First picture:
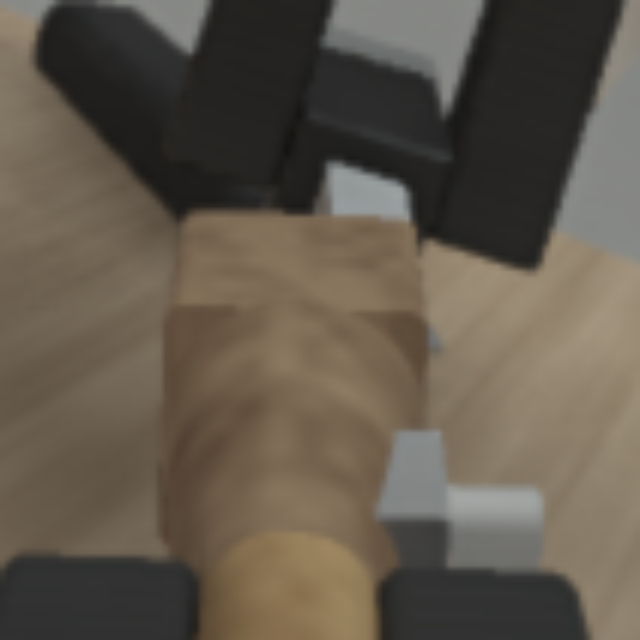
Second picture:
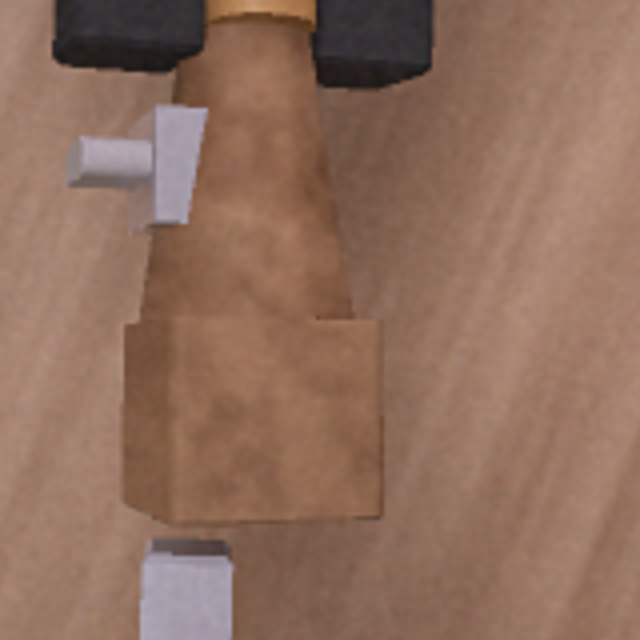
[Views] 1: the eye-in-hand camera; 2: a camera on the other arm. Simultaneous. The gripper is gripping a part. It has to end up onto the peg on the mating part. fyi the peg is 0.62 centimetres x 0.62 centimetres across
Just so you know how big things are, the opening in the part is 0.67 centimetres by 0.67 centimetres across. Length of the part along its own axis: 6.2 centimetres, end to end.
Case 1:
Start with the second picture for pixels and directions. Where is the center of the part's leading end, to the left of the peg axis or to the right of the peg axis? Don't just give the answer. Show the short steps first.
Leading end at (246, 511), peg at (188, 546)
Gap along the axis ≈ 2.3 mm
Pushed straight on, it lands at (245, 543)
Its miss has a component of 57.3 px to the right
Scale that way ≈ 14.03 px/mm
Offset = 57.3 / 14.03 = 4.1 mm
=> right
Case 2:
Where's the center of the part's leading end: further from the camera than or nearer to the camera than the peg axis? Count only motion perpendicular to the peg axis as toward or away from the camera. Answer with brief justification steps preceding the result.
The second picture: leading end at (246, 511), peg at (188, 546)
The first picture: leading end at (296, 322), peg at (361, 308)
Let g be the gap along the axis, d the offset away from the second picture's camera, and s the offset to the right in the second picture
s ≈ 4.1 mm
In the second picture it looks 2.6 mm out along the axis: 0.98 g + 0.22 d - 0.01 s = 2.6
In the first picture it looks 0.7 mm out along the axis: 0.36 g + 0.86 d - 0.36 s = 0.7
Solving: g = 2.3 mm, d = 1.5 mm
=> further
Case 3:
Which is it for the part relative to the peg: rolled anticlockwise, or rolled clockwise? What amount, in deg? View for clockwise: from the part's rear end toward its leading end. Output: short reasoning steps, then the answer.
Across its leading end, its midline runs from (142, 514) to (345, 508)
Matched to the peg, that would run from (139, 511) to (353, 511)
So it's rolled about 16° anticlockwise
=> anticlockwise, 16 deg
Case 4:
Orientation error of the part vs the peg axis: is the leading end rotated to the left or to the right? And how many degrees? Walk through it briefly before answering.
Leading end at (246, 511)
30 mm back along its center line: (245, 103)
If it were straight, that would be at (258, 97)
The difference has a component of 12.3 px to the left
At about 13.48 px/mm, that's 12.3 / 13.48 = 0.9 mm
Its rear end leans asin(0.9 / 30) = 2° that way, so its leading end points to the right
=> right, 2 deg
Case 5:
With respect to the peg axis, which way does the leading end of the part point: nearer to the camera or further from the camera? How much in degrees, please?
nearer, 5 deg
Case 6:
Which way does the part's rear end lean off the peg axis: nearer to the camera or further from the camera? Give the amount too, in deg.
further, 5 deg
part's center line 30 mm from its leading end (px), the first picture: (288, 609)
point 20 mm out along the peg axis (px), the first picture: (369, 442)
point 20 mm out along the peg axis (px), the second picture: (197, 263)
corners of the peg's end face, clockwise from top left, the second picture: (153, 537), (223, 539), (225, 556), (150, 554)
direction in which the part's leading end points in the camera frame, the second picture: [0.00, 0.99, -0.13]
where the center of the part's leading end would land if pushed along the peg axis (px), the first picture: (296, 309)
